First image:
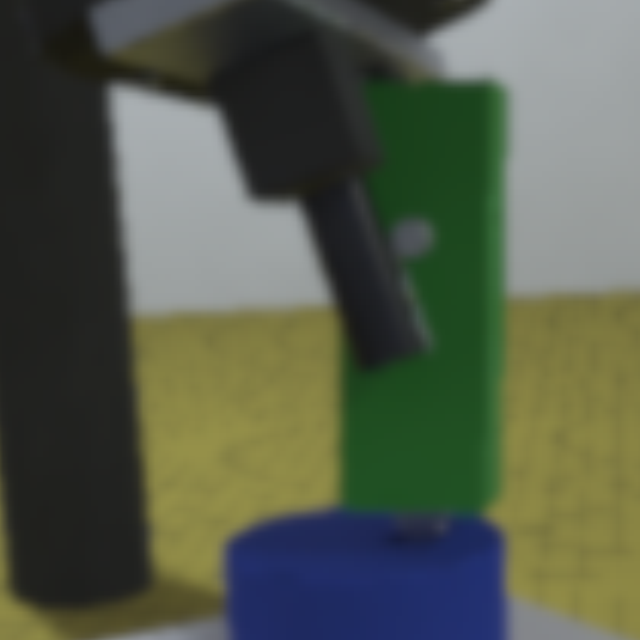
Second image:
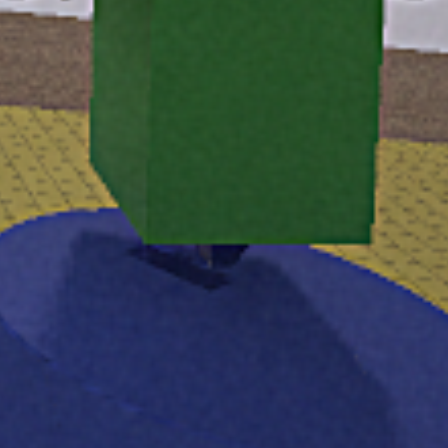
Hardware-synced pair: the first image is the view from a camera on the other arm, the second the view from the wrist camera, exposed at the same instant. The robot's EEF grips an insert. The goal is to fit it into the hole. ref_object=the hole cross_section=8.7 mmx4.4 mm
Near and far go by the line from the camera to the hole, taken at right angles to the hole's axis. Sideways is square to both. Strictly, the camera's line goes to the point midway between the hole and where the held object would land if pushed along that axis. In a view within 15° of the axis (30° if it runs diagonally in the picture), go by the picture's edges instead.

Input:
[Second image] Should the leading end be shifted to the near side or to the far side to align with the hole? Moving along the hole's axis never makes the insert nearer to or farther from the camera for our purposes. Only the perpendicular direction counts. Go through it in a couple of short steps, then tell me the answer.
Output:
The second image: leading end at (214, 258), hole at (179, 265)
The first image: leading end at (422, 540), hole at (416, 535)
Let g be the gap along the axis, d the offset away from the second image's camera, and s the offset to the right in the second image
s ≈ 3.0 mm
In the second image it looks 1.4 mm out along the axis: 0.93 g + 0.37 d - 0.01 s = 1.4
In the first image it looks 0.9 mm across the axis (right is positive): 0.85 d - 0.52 s = 0.9
Solving: g = 0.4 mm, d = 2.9 mm
Answer: Near side

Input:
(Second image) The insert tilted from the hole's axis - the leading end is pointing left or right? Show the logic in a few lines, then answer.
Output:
Leading end at (214, 258)
20 mm back along its center line: (221, 52)
If it were straight, that would be at (248, 55)
The difference has a component of 26.3 px left
At about 11.44 px/mm, that's 26.3 / 11.44 = 2.3 mm
Its top leans asin(2.3 / 20) = 7° that way, so its leading end points right
Answer: Right

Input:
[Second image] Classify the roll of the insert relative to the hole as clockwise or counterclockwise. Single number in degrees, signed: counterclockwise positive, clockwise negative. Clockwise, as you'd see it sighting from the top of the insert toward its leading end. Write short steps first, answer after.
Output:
Across its leading end, its midline runs from (204, 258) to (224, 258)
Matched to the hole, that would run from (209, 261) to (219, 255)
So it's rolled about 44° clockwise
Answer: -44

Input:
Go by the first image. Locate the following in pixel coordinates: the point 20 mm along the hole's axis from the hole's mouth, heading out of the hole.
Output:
(410, 409)

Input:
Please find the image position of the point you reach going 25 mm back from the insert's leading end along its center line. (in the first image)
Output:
(423, 376)

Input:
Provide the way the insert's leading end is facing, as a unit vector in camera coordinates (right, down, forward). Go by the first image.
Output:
[0.02, 0.99, 0.16]

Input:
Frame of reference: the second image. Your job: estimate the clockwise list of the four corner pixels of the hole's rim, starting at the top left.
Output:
(126, 252), (150, 242), (233, 278), (209, 289)

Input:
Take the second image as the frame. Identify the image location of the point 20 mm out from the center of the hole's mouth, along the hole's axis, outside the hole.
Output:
(212, 58)

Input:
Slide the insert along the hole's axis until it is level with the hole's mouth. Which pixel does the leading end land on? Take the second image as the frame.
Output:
(214, 261)

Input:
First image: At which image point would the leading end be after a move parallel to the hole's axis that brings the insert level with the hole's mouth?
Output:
(422, 542)

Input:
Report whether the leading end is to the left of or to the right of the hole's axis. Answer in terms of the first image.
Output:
Right
